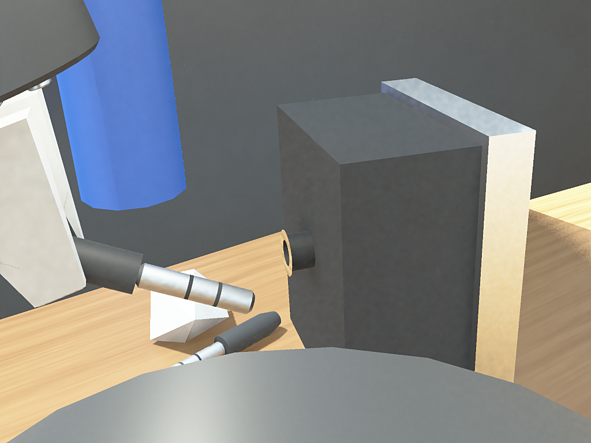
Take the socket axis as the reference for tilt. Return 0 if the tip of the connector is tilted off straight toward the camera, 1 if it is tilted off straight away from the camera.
1
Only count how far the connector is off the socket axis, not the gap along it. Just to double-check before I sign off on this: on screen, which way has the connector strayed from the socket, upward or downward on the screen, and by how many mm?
Downward, 11 mm
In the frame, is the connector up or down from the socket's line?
It's down from the line in the frame.
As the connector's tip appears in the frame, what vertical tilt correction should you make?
Tip tilted up
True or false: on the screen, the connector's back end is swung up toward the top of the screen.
True
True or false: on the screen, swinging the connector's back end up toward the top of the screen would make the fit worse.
True
